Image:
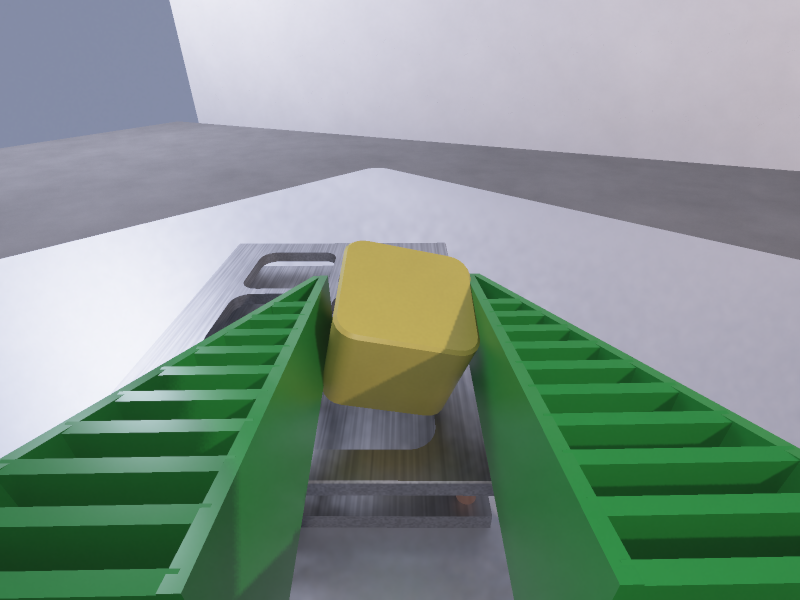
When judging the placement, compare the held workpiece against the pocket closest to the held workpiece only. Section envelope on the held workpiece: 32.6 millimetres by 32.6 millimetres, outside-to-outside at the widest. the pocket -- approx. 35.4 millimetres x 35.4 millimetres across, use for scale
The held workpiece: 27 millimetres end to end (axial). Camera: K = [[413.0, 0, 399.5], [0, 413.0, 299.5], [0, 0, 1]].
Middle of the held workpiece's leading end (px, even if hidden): (385, 359)
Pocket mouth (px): (368, 396)
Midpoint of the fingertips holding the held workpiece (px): (397, 300)
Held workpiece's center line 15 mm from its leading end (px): (397, 324)
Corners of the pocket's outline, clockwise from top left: (316, 356), (429, 356), (437, 449), (289, 449)
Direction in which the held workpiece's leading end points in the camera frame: [-0.22, 0.68, 0.70]
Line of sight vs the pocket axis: 46°
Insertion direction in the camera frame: [0.01, 0.86, 0.51]
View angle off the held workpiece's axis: 37°
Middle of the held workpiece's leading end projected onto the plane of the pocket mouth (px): (386, 380)
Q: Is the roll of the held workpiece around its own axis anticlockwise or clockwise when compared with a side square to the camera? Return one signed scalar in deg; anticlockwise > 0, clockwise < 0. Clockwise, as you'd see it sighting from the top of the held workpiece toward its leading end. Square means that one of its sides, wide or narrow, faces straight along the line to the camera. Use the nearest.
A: 13
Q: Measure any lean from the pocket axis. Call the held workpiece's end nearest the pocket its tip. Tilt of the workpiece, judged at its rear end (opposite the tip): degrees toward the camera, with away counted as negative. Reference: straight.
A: 16°
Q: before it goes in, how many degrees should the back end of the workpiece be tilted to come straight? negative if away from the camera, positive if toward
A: -16°
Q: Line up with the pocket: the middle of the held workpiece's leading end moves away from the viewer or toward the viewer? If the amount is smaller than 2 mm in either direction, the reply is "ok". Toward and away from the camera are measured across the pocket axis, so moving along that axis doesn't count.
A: Toward
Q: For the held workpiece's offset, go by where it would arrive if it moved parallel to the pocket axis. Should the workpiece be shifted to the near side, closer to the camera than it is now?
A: Yes
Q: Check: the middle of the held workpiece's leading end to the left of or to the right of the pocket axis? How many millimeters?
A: Right, 5 mm
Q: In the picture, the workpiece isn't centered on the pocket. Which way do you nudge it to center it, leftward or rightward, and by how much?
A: Leftward, 5 mm
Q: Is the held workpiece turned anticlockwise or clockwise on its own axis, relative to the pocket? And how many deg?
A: Anticlockwise, 1°
